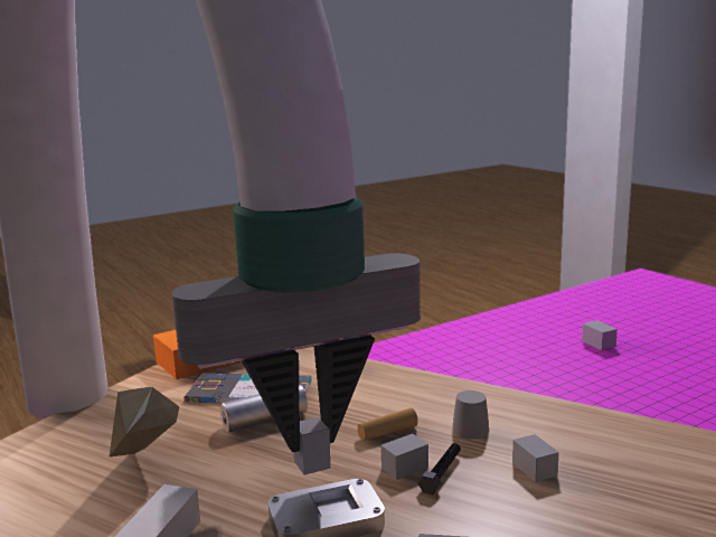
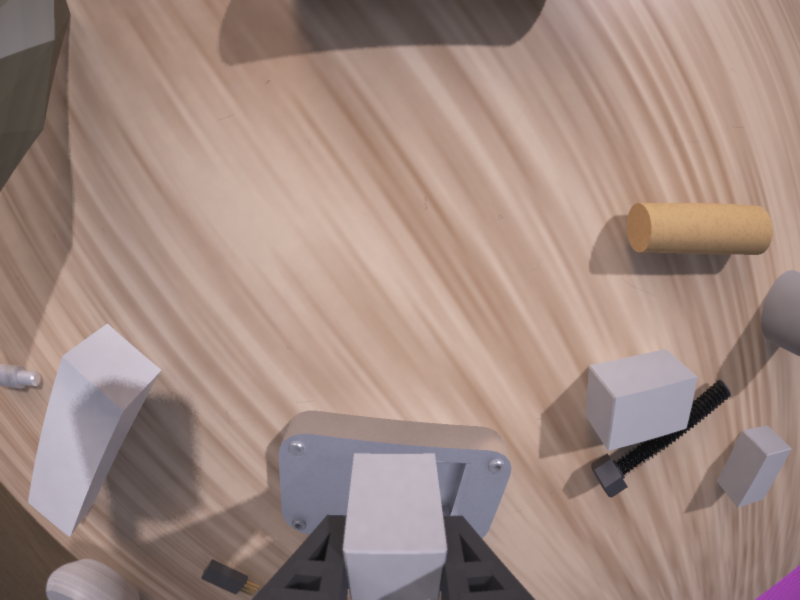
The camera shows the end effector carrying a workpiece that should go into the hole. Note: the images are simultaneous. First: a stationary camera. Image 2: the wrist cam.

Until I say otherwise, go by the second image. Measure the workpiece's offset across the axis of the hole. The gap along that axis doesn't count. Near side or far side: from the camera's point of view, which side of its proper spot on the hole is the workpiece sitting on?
Near side

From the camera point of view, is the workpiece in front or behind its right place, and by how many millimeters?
In front, 20.9 mm

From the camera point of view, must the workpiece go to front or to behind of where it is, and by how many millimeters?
To behind, 20.9 mm

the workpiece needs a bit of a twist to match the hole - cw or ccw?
cw

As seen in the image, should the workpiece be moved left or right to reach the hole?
Right
